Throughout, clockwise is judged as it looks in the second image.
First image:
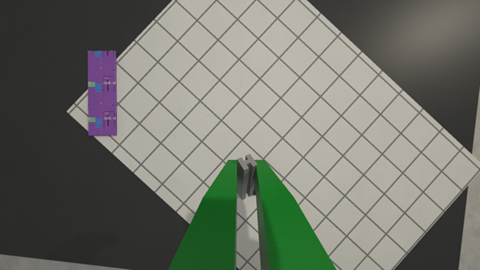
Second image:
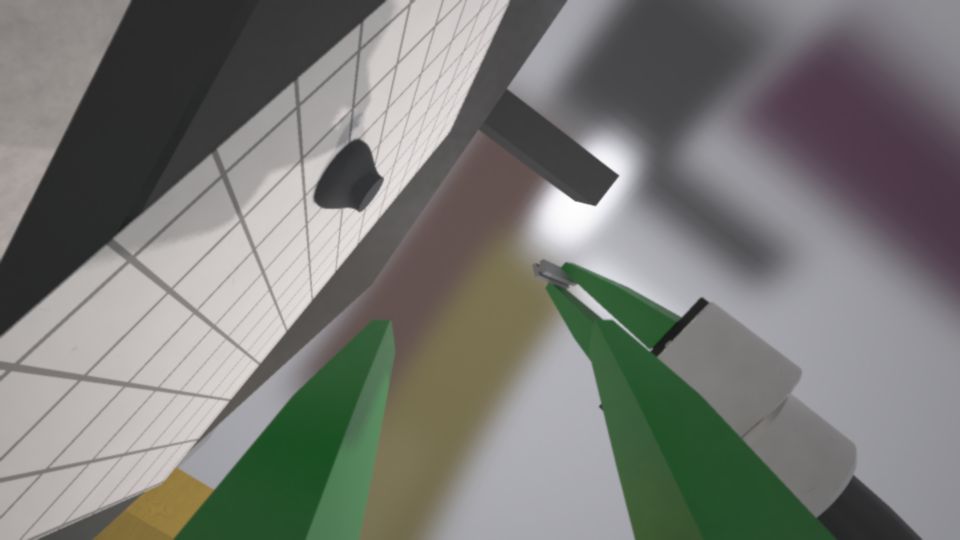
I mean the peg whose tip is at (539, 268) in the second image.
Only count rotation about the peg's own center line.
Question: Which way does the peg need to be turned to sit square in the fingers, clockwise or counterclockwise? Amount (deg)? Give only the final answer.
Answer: counterclockwise, 28 degrees
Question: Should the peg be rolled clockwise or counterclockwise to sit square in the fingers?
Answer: counterclockwise
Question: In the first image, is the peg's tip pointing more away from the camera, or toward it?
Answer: away
